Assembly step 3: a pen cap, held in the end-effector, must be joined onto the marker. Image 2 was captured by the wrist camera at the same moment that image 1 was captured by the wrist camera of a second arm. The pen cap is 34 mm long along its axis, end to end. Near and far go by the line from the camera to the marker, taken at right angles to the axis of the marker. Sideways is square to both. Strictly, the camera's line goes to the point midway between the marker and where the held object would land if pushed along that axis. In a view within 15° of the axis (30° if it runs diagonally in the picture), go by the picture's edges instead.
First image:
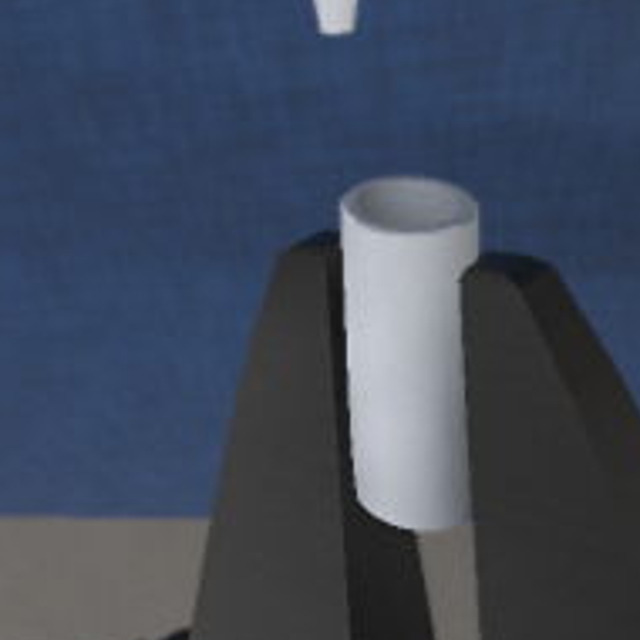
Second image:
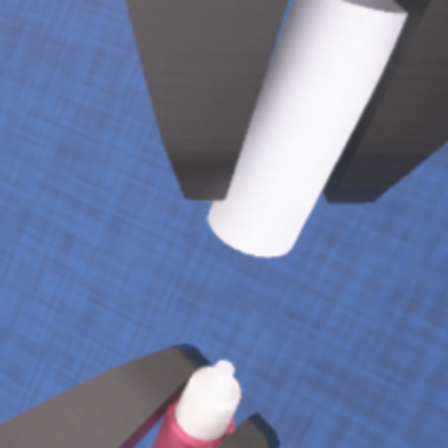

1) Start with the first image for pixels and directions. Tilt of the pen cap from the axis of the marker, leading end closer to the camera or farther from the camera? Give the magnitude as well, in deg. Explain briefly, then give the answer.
Leading end at (408, 203)
30 mm back along its center line: (413, 456)
If it were straight, that would be at (420, 483)
The difference has a component of 23.6 px farther from the camera
At about 5.33 px/mm, that's 23.6 / 5.33 = 4.4 mm
Its rear end leans asin(4.4 / 30) = 8° that way, so its leading end points closer to the camera
Answer: 8° closer

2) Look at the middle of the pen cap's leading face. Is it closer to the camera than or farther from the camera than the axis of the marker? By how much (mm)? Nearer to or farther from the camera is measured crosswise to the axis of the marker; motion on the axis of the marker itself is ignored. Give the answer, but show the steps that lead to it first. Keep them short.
The first image: leading end at (408, 203), marker at (337, 30)
The second image: leading end at (249, 230), marker at (225, 367)
Let g be the gap along the axis, d the offset away from the first image's camera, and s the offset to the right in the first image
s ≈ 5.4 mm
In the first image it looks 17.1 mm out along the axis: 0.98 g - 0.18 d = 17.1
In the second image it looks 19.2 mm out along the axis: 0.63 g + 0.77 d + 0.03 s = 19.2
Solving: g = 19.1 mm, d = 9.1 mm
Answer: 9.1 mm farther
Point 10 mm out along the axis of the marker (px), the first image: (343, 140)
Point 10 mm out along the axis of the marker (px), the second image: (244, 327)
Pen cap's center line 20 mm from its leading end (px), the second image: (307, 104)
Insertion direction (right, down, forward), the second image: [-0.08, 0.69, 0.72]
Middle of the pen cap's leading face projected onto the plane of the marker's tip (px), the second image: (214, 313)
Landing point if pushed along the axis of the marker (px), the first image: (399, 9)
